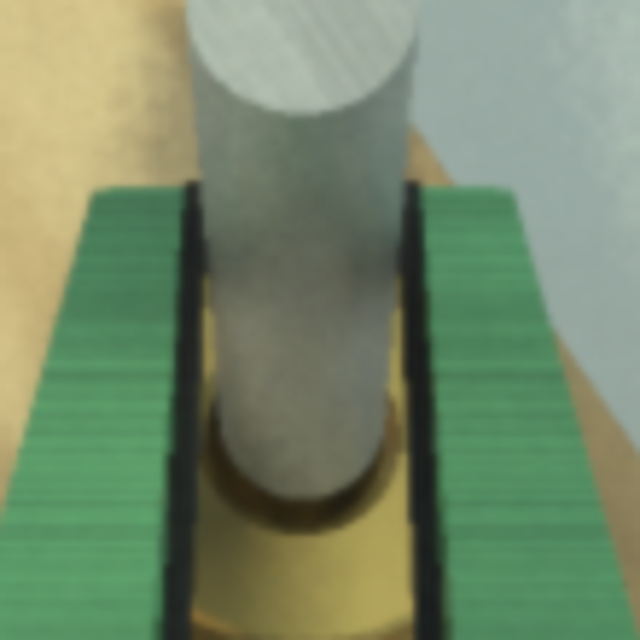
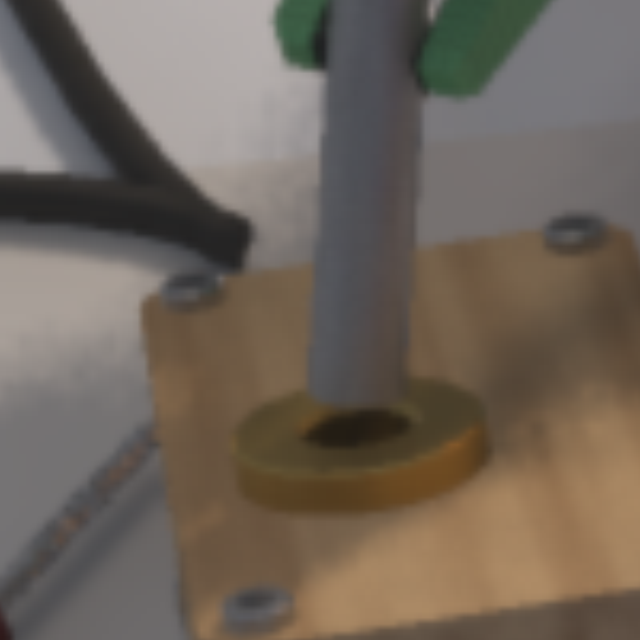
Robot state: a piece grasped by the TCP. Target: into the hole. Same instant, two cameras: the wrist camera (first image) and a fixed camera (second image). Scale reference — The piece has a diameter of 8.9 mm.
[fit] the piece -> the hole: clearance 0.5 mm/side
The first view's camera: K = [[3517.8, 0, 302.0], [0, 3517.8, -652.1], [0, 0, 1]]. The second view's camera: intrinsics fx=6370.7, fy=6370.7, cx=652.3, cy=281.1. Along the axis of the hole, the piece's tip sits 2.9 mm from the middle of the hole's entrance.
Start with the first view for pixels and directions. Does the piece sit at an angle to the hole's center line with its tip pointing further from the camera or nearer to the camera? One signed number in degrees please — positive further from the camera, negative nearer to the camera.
10
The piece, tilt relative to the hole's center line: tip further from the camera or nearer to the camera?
further
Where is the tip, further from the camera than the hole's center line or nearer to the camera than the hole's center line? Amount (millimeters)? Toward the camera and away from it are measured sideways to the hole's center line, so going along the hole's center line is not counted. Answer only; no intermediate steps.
nearer, 0.2 mm
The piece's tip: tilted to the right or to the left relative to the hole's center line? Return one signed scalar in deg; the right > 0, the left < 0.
5
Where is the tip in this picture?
[302, 413]
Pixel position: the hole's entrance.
[297, 431]
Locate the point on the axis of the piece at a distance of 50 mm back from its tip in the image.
[302, 110]
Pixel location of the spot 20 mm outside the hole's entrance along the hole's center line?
[350, 278]
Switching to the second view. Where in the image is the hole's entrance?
[357, 422]
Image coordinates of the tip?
[355, 392]
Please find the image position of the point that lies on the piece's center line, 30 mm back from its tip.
[375, 71]
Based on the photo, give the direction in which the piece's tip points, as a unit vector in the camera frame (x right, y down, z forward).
[-0.07, 0.96, 0.29]
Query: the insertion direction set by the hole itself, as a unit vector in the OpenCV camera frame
[0.11, 0.93, 0.35]
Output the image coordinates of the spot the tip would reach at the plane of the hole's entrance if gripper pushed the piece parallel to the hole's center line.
[359, 422]
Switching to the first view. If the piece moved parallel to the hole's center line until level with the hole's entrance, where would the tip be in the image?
[295, 434]
